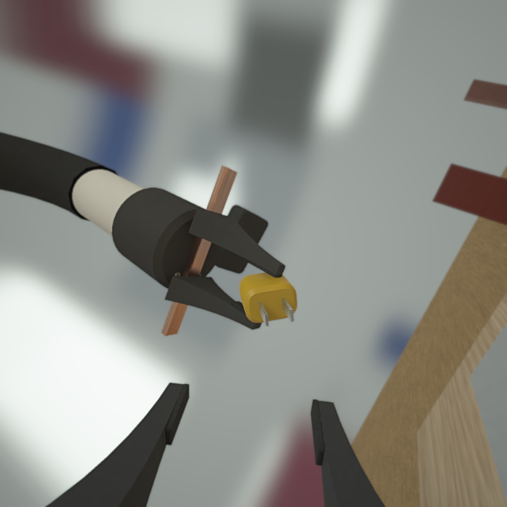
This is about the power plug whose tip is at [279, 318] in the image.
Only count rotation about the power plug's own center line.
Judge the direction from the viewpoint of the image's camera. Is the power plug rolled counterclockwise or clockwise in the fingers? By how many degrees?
Counterclockwise, 28 degrees
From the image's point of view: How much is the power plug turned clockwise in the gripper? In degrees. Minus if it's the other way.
-28
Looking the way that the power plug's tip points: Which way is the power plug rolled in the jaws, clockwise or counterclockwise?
Clockwise
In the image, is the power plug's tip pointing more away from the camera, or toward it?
Toward
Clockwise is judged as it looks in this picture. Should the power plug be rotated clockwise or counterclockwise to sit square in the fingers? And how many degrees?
Clockwise, 28 degrees
